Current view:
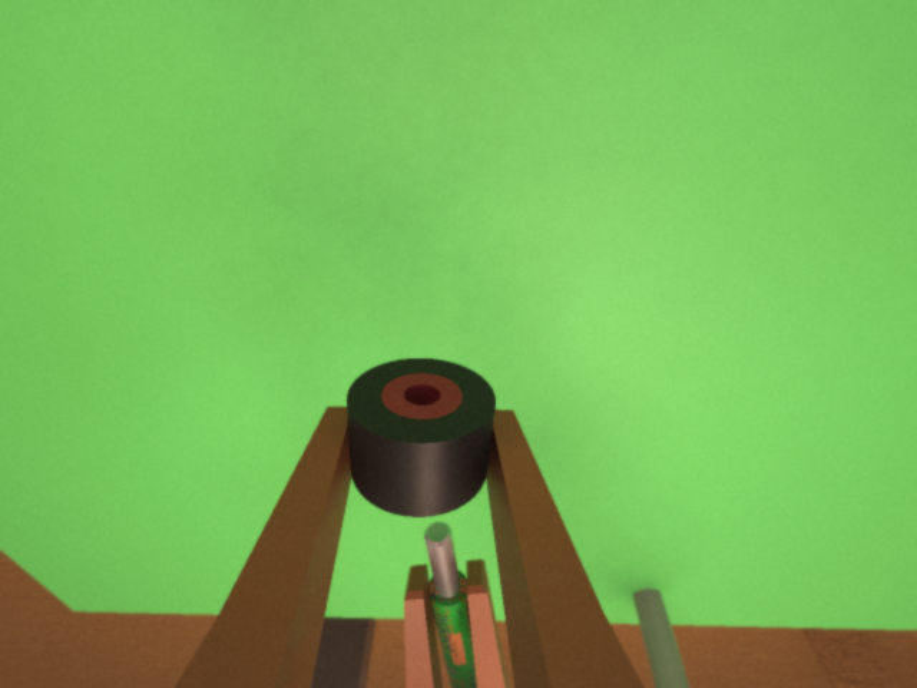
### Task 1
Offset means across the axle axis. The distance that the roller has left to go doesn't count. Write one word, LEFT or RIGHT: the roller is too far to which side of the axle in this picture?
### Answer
LEFT

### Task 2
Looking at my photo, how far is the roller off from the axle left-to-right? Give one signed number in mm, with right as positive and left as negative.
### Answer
-1.1 mm

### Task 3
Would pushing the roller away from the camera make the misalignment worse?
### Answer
No

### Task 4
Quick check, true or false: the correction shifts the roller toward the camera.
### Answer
False

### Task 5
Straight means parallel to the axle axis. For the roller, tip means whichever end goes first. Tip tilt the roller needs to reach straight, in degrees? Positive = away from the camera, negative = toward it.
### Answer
+5°

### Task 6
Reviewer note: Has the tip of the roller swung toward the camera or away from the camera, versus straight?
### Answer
The tip has swung 5° toward the camera.

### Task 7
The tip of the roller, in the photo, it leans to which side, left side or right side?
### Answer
left

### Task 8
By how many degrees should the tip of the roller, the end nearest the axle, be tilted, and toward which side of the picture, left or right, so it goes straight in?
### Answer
10° to the right
